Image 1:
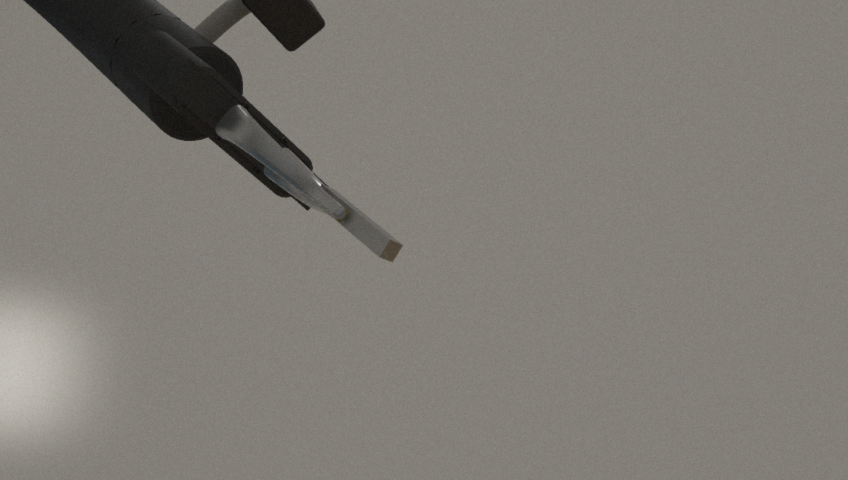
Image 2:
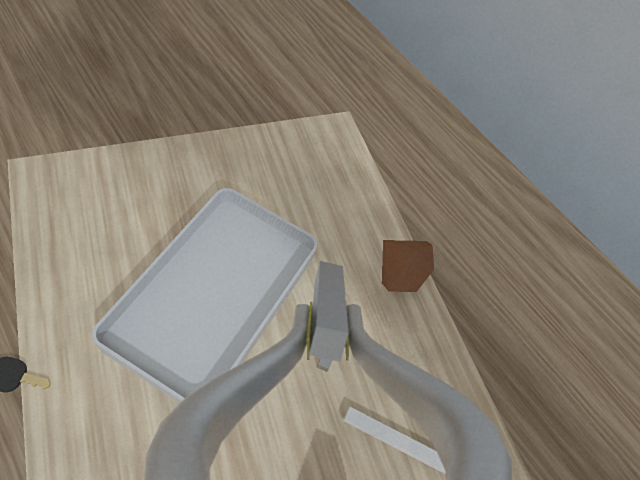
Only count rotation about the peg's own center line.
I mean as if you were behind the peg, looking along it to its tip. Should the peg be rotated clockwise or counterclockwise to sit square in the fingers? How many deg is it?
13 deg counterclockwise

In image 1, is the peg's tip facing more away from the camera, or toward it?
Toward
